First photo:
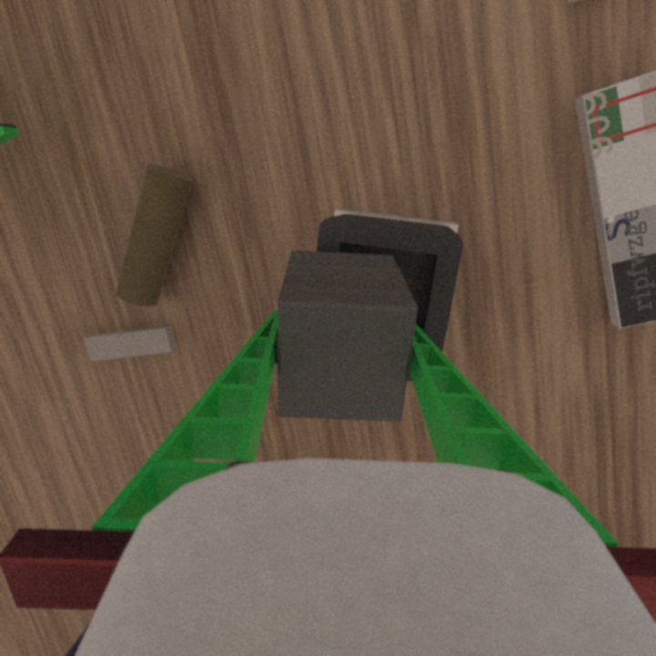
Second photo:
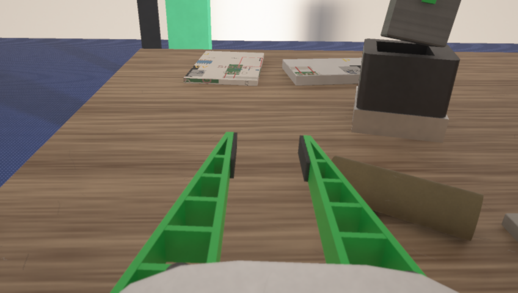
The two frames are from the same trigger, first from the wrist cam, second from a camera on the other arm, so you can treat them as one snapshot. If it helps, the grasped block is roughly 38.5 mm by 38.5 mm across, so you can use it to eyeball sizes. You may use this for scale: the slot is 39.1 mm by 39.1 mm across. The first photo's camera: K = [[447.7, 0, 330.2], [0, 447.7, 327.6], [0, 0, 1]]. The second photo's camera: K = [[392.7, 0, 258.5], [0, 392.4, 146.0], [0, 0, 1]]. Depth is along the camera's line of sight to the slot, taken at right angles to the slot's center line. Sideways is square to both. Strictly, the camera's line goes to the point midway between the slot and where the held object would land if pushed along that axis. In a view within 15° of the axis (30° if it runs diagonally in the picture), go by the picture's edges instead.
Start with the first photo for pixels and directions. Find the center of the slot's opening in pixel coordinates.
x=381, y=296

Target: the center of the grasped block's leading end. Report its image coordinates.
x=339, y=299

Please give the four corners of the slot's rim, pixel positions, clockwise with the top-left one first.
x=339, y=242, x=437, y=254, x=421, y=348, x=329, y=333

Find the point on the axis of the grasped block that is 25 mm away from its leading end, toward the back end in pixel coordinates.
x=340, y=325

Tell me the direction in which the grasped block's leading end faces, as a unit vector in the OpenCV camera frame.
[-0.01, -0.42, 0.91]

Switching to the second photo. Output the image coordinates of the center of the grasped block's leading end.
x=410, y=41

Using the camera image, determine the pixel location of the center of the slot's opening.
x=403, y=47

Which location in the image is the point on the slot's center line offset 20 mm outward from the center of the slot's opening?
x=408, y=20

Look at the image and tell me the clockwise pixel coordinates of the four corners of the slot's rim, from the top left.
x=376, y=41, x=427, y=44, x=435, y=55, x=377, y=51

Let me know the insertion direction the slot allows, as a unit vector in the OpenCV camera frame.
[-0.02, 0.89, 0.45]

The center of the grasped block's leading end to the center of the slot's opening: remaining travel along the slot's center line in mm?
8 mm

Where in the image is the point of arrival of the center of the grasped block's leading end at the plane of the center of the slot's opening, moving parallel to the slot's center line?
x=408, y=52

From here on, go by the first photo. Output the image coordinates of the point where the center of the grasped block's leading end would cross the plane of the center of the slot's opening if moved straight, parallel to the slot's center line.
x=342, y=295

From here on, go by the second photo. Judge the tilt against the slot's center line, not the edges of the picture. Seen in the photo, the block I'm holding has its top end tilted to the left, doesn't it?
No

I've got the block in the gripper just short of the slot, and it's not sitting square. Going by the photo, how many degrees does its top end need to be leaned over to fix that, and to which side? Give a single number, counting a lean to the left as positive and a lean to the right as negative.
6°

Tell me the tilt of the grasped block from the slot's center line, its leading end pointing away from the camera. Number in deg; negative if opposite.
-12

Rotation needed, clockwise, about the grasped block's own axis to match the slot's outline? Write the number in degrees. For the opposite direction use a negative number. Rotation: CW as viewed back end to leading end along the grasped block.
2

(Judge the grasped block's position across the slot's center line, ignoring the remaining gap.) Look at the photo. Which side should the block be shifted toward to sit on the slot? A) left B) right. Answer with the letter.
A

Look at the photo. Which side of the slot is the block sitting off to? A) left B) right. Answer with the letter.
B

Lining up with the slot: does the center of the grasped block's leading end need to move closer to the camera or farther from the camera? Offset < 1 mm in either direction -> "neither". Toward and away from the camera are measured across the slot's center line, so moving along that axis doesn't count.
farther

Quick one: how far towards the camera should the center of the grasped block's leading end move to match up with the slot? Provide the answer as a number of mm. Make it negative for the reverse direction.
-16

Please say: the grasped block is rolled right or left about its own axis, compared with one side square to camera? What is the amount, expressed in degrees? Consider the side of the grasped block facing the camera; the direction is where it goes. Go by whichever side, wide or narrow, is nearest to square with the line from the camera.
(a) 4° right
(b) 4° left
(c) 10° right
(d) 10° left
c

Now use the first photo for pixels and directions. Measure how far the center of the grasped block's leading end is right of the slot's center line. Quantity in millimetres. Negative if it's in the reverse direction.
-16
